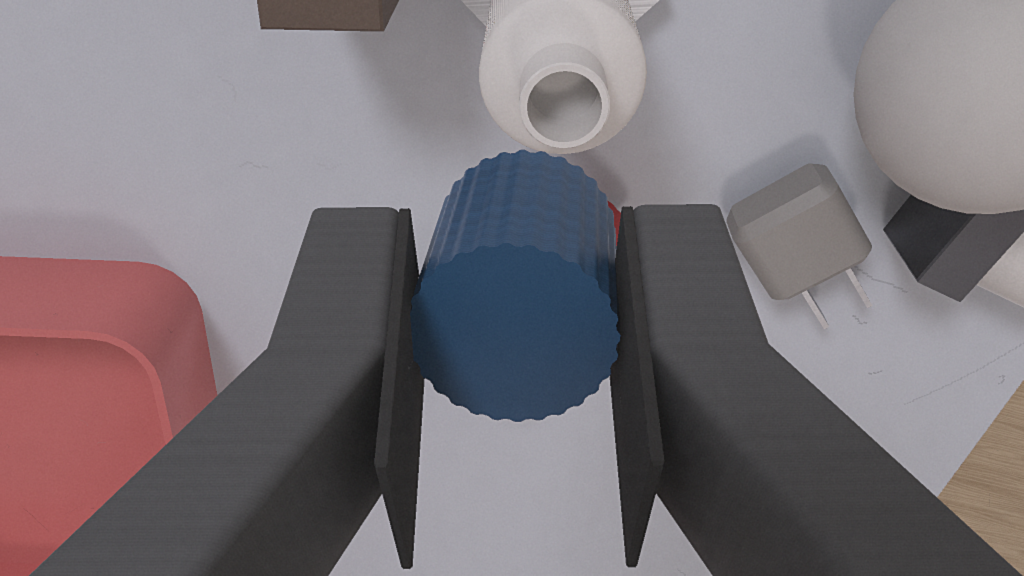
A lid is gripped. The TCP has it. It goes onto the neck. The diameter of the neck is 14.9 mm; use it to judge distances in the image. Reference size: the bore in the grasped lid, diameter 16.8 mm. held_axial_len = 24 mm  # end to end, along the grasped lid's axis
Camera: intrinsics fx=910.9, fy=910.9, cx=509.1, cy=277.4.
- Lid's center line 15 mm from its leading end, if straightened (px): [525, 296]
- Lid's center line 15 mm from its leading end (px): [518, 293]
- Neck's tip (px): [564, 107]
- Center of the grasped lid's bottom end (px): [526, 232]
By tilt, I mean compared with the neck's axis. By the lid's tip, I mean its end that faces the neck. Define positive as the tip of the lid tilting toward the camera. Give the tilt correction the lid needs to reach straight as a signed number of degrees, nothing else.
2
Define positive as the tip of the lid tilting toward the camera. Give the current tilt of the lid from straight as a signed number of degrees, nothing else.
-2
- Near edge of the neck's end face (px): [564, 63]
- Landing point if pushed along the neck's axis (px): [529, 114]
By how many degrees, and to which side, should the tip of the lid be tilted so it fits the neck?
3° to the left
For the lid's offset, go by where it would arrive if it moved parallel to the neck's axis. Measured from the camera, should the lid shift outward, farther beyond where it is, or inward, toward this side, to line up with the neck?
Inward
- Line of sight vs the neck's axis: 21 degrees
